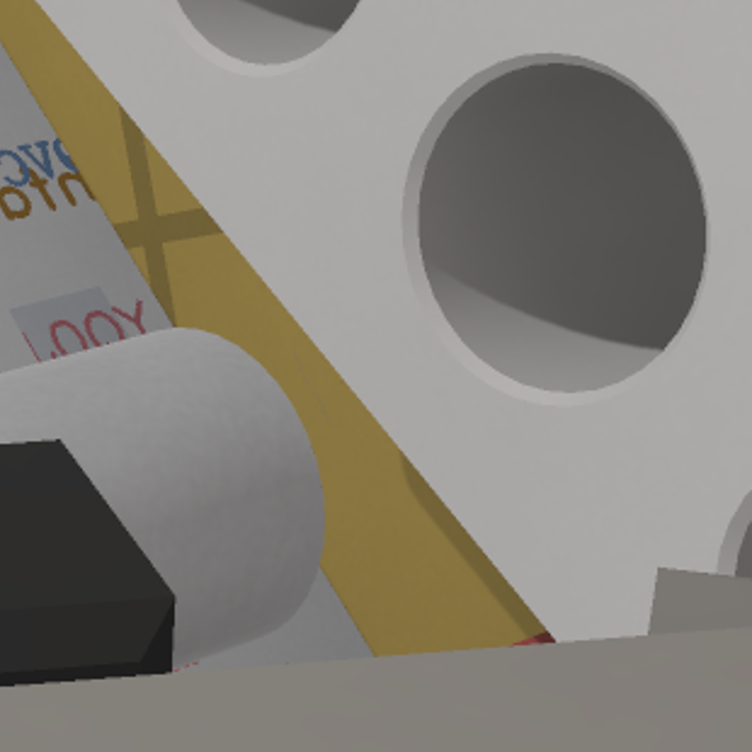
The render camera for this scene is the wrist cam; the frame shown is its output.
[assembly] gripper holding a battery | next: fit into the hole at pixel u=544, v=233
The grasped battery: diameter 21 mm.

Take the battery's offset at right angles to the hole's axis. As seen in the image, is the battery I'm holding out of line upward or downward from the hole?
downward
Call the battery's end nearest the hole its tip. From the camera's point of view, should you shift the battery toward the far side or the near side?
The near side
